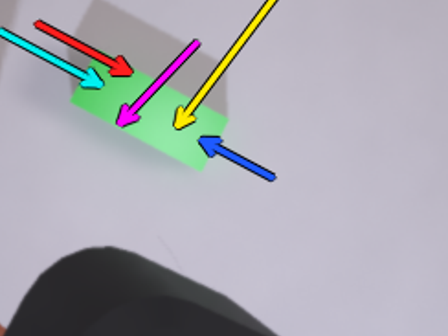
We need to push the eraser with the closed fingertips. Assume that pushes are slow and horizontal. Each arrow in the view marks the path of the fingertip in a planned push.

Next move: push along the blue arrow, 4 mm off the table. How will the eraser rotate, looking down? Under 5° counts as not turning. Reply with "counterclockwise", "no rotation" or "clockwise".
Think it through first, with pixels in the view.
The push goes from (272, 177) to (202, 140).
In the view, it goes mostly left.
The center of mass is at (149, 111).
The push's line passes through the center of mass.
Pushing left, through the center of mass, slides it with almost no turn.
Answer: no rotation
